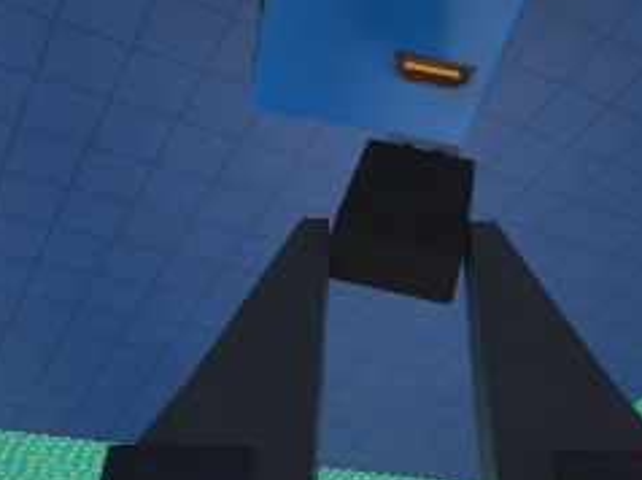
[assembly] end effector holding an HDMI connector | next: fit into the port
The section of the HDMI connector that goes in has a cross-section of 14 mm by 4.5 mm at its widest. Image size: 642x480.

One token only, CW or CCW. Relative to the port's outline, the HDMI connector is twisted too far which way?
CCW
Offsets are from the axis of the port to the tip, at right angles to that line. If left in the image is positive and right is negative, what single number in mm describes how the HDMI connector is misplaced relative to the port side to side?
+2.9 mm
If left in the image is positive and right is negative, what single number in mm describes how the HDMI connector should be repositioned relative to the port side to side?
-2.9 mm
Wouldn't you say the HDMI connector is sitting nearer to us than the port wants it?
No
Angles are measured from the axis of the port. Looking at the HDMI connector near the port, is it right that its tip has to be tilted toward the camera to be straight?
Yes
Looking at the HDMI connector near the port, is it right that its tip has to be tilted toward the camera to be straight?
Yes
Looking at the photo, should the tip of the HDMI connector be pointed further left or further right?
It should be pointed further left.
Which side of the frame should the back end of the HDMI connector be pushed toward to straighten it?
Right
